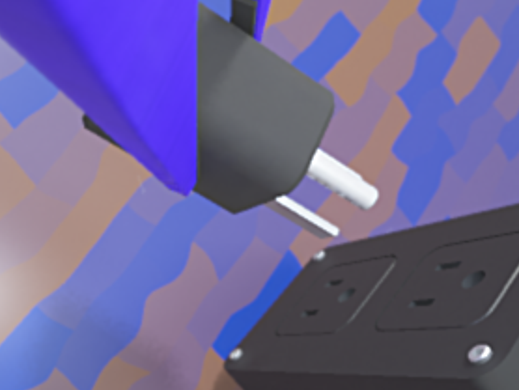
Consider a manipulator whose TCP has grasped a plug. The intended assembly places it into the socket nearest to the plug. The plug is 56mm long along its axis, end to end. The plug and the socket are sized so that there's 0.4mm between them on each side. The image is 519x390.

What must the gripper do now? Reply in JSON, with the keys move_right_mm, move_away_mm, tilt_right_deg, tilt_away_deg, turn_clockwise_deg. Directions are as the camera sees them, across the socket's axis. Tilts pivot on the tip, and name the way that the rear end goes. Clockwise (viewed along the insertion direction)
{"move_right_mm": 6.9, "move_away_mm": 5.5, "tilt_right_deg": 19, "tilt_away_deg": 8, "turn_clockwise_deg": -7}
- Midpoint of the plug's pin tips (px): [355, 205]
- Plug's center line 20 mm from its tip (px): [277, 156]
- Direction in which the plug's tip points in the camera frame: [0.84, 0.45, 0.30]
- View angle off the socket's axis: 63°
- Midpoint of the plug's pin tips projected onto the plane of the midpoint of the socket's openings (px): [432, 309]
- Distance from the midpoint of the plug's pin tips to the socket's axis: 9 mm
